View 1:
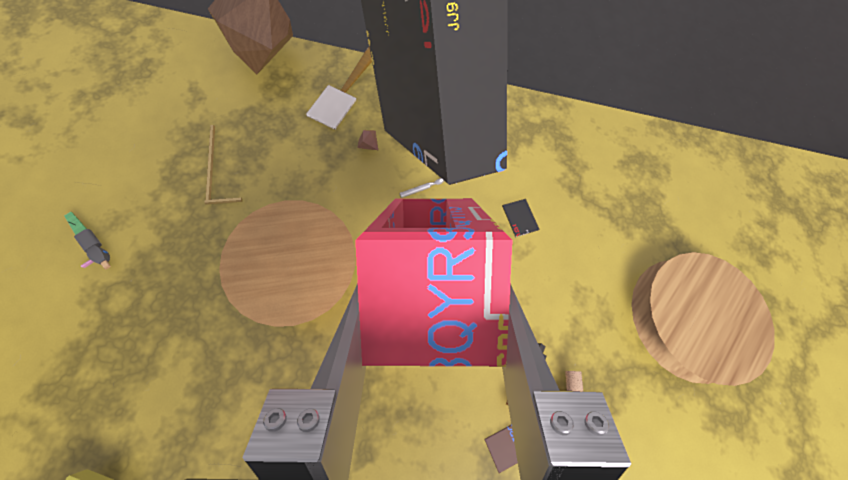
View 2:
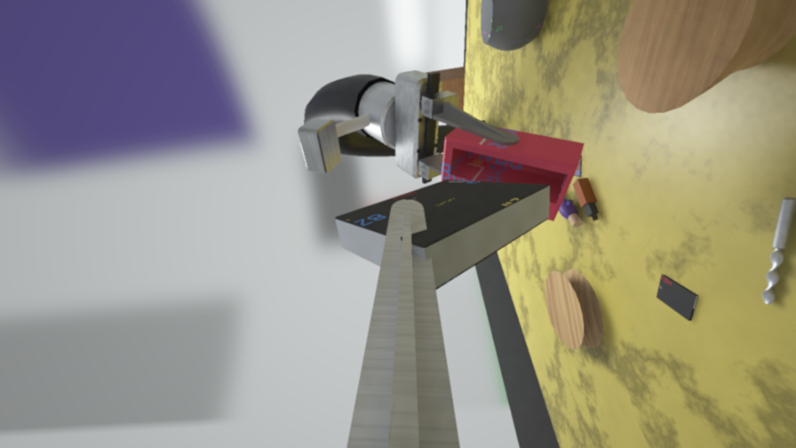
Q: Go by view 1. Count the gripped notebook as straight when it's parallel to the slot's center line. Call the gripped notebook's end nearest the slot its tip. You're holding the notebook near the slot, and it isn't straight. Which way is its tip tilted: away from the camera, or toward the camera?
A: away
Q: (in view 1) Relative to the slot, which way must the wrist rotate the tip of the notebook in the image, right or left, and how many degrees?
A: Left, 6.4 degrees
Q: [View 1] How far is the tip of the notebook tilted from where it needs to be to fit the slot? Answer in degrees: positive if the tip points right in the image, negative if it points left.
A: +6.4°
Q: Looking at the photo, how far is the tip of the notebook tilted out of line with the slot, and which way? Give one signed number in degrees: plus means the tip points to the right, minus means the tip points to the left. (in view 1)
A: 6.4°
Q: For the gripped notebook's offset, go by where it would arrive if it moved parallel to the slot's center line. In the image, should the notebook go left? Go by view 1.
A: Yes
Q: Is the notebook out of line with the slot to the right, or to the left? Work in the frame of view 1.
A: right
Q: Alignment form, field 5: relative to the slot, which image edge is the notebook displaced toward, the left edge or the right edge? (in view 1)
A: Right edge
